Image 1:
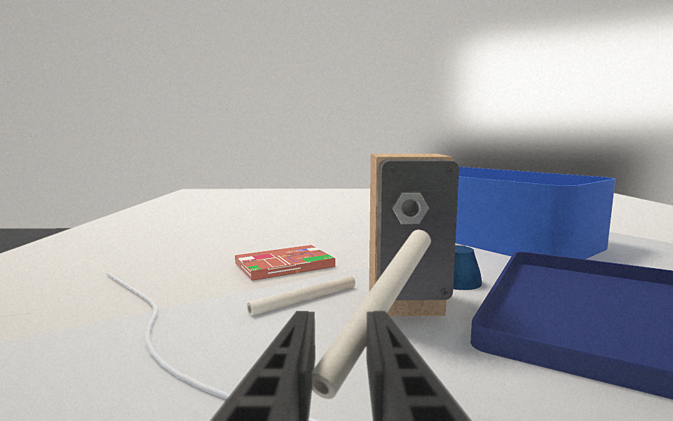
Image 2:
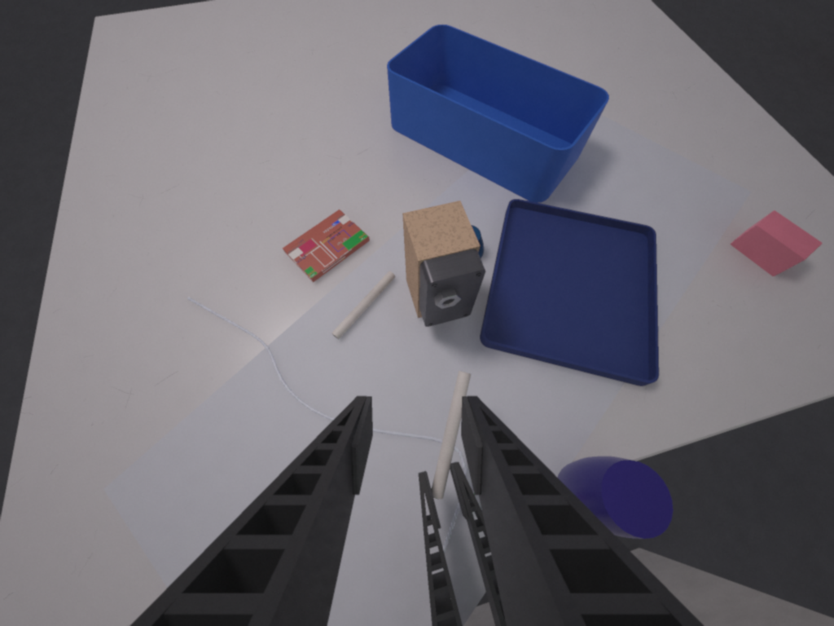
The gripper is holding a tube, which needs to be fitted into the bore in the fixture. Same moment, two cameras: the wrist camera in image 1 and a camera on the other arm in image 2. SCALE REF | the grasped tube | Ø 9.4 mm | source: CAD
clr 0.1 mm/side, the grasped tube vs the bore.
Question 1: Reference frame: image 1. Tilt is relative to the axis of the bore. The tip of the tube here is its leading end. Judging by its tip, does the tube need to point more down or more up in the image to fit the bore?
down
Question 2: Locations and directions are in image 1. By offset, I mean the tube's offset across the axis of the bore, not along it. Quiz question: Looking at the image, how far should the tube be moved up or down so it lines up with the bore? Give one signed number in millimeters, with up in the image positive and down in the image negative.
+4.0 mm
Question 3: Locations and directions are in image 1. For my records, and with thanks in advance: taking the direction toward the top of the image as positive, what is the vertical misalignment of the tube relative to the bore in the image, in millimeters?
-4.0 mm
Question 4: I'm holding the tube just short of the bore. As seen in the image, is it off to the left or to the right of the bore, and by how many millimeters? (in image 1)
To the left, 5.4 mm
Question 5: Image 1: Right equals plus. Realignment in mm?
5.4 mm
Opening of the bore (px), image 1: (411, 208)
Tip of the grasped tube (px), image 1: (420, 239)
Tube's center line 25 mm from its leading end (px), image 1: (400, 269)
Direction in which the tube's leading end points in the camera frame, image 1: [0.47, -0.43, 0.77]
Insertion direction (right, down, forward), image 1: [-0.01, -0.18, 0.98]
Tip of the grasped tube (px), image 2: (464, 372)
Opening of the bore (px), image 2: (449, 302)
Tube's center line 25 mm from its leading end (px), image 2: (457, 406)
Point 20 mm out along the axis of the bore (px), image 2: (457, 325)
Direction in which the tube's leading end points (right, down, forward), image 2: [0.24, -0.96, 0.12]
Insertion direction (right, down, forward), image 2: [-0.27, -0.88, 0.39]
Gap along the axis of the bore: 55.3 mm
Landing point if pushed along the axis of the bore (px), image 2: (442, 306)
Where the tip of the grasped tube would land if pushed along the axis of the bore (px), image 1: (401, 215)
